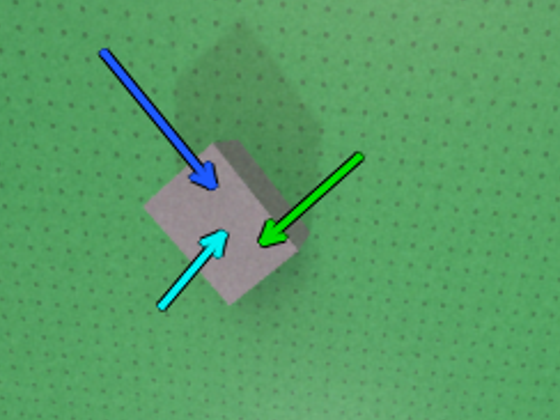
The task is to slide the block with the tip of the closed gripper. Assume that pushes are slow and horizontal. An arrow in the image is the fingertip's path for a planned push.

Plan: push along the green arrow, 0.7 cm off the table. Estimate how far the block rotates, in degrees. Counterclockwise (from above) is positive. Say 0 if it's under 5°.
-39
